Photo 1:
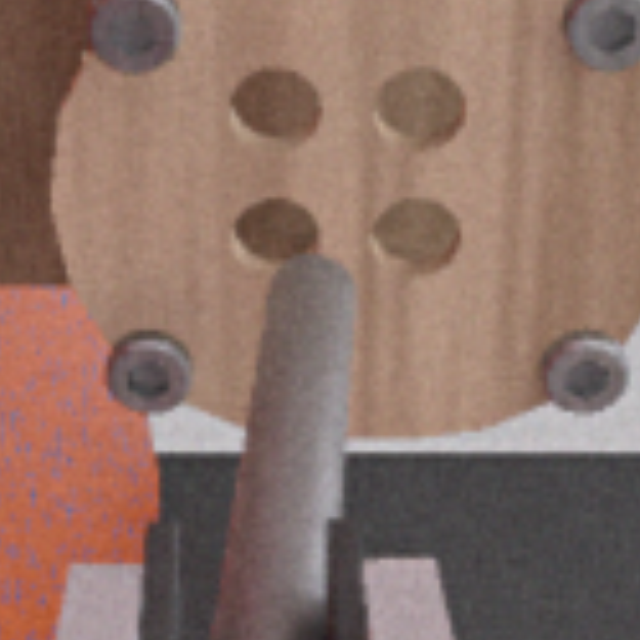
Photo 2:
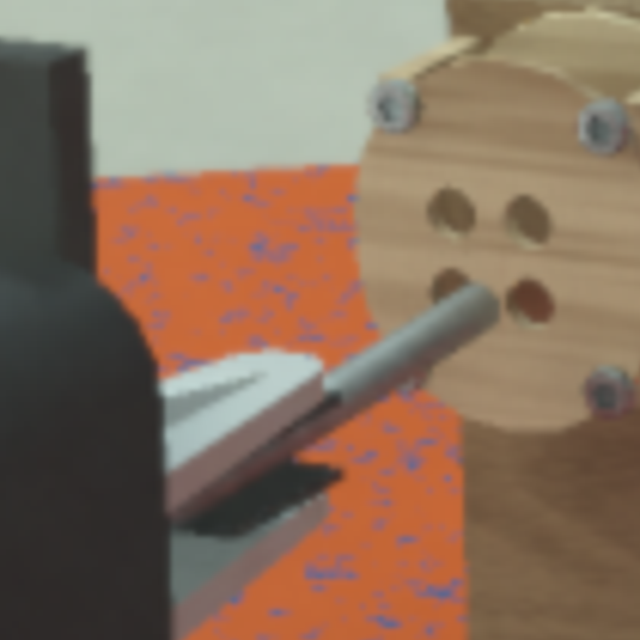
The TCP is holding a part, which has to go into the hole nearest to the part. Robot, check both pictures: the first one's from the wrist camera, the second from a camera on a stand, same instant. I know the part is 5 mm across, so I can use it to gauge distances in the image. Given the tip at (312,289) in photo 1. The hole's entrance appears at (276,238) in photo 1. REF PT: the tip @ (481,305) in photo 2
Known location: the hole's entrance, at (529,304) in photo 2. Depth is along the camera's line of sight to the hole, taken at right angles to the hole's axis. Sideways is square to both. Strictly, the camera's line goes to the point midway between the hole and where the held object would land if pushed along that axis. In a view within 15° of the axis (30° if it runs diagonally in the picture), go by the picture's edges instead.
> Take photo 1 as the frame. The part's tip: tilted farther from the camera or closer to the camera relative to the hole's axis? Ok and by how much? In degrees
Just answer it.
3° farther
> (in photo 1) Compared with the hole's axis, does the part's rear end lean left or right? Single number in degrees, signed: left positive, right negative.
3
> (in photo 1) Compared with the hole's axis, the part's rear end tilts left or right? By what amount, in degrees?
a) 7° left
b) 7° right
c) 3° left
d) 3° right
c
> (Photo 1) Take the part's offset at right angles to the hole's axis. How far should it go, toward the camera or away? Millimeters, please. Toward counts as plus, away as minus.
-0.9 mm
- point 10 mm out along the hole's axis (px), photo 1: (274,318)
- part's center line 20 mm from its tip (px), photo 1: (292,466)
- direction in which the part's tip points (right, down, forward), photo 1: [0.07, -0.44, 0.90]
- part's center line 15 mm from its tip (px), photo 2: (403,355)
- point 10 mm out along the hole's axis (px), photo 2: (483,332)
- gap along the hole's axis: 8.3 mm
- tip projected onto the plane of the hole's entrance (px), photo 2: (520,282)
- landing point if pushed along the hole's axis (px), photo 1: (311,224)
